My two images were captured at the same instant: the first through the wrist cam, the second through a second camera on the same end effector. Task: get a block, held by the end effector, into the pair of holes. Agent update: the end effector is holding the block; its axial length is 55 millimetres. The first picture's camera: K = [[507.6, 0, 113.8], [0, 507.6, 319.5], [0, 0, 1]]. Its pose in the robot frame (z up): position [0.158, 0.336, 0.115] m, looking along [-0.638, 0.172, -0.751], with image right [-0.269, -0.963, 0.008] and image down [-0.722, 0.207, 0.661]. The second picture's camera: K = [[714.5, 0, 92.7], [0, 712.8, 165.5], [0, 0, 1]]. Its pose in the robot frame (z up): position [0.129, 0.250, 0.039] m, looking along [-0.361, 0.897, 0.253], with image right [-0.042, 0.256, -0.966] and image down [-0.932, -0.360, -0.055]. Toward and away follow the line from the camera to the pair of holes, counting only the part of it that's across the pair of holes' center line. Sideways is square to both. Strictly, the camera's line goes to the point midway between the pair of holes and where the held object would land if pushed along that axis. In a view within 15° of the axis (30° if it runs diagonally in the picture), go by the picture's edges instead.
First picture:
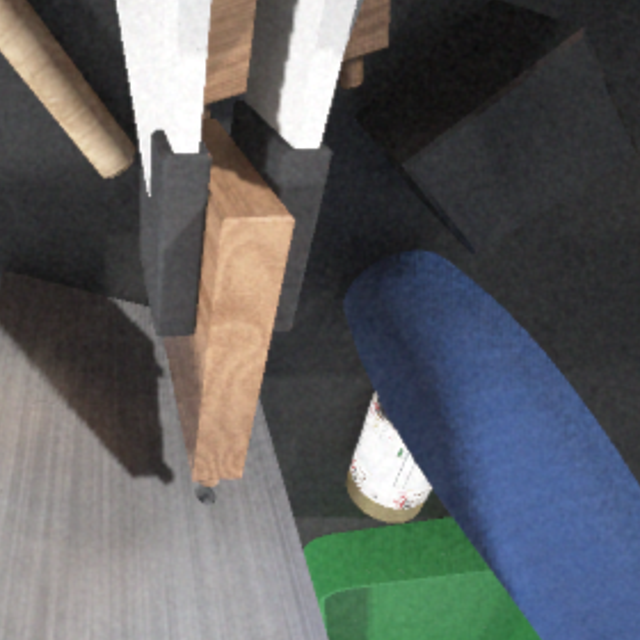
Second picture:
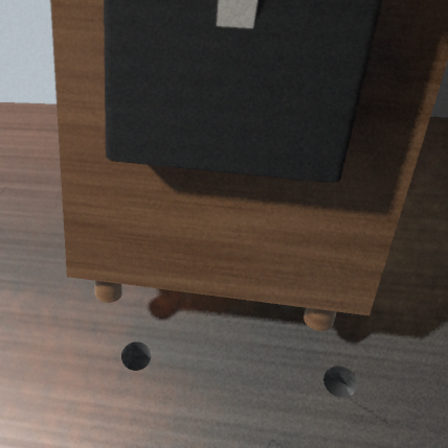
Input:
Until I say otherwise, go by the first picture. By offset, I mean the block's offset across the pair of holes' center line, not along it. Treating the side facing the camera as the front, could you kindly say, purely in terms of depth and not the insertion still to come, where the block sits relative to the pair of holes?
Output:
In front of it
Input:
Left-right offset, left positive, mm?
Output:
2.4 mm
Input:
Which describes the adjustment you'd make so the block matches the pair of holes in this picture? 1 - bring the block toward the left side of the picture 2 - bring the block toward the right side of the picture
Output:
2
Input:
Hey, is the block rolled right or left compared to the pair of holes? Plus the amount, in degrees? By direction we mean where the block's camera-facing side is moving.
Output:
2 degrees right
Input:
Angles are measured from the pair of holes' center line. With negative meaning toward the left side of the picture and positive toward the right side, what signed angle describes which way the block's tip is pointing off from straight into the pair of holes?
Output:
+19°
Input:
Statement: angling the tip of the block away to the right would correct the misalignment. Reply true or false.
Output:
false
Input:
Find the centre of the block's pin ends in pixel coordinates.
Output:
(192, 417)
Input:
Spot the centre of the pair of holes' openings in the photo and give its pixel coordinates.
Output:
(195, 432)
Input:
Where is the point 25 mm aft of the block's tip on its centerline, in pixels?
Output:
(202, 323)
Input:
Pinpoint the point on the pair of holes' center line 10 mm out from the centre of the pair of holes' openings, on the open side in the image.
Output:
(214, 406)
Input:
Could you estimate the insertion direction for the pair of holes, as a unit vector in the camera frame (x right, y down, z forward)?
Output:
[-0.31, 0.71, 0.63]
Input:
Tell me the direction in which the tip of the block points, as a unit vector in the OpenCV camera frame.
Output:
[0.02, 0.80, 0.59]
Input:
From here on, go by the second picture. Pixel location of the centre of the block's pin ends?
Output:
(210, 308)
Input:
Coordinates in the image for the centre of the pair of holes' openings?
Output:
(234, 368)
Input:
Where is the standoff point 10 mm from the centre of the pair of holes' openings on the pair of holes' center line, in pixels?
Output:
(233, 344)
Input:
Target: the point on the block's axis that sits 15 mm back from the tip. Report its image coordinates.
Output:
(219, 233)
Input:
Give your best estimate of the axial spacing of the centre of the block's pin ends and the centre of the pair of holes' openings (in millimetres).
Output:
9.2
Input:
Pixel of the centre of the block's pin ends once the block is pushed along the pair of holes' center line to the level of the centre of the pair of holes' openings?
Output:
(213, 332)
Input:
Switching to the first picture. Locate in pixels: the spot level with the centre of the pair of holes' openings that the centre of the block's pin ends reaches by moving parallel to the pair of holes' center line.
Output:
(175, 442)
